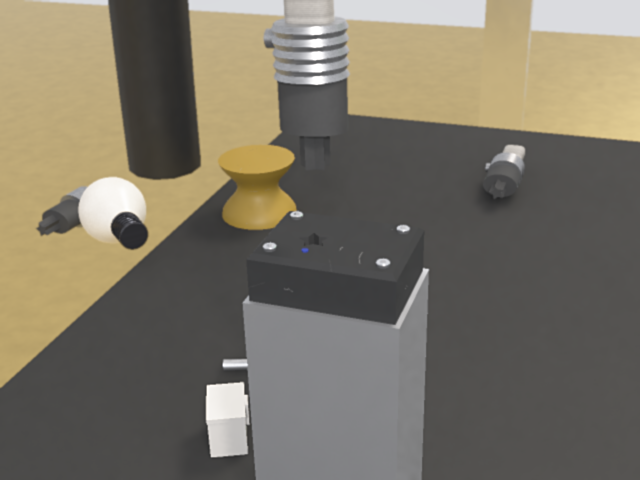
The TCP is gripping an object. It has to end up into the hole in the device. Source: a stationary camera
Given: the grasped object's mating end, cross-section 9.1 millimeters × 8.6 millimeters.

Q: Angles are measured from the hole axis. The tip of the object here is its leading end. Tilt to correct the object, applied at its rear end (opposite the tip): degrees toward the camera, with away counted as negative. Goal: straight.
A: 4°
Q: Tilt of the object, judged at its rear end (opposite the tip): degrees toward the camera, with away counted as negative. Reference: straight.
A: -4°
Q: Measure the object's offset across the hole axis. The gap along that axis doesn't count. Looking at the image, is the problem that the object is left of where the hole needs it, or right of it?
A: It's right of it.
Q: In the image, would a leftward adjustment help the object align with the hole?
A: Yes
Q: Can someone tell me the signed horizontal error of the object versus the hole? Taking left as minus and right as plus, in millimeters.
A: +1.3 mm
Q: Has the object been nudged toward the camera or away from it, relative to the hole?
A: Away from it
